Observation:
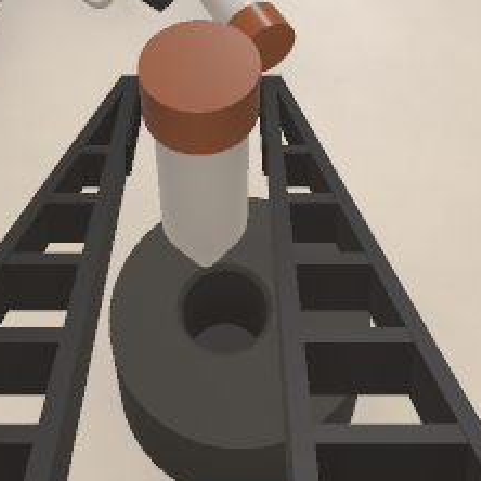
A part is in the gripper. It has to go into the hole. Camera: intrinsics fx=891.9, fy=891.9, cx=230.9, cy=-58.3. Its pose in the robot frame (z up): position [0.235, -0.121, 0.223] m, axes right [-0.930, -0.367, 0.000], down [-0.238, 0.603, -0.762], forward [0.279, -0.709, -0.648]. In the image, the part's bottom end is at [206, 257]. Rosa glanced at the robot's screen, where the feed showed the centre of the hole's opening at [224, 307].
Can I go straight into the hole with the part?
No. Shift the part 3.8 mm right and 1.5 mm closer to the camera. Then slide it straight in.

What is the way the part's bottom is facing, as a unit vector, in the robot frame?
[0.00, 0.00, -1.00]

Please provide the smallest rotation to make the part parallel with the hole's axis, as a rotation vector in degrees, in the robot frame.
[0, 0, 0]

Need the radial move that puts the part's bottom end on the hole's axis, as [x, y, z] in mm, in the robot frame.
[-4.1, -0.1, 0.0]

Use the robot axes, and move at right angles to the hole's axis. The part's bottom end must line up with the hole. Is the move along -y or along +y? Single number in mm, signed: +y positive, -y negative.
-0.1

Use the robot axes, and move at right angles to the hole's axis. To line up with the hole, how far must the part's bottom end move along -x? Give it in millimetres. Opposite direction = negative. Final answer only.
4.1

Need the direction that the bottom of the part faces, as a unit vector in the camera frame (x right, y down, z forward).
[0.00, 0.76, 0.65]

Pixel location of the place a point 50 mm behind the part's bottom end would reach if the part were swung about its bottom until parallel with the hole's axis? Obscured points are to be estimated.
[200, 108]

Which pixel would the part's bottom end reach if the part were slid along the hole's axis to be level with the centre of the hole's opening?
[207, 301]

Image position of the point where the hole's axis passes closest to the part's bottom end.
[224, 263]

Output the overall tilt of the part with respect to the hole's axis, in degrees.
0°
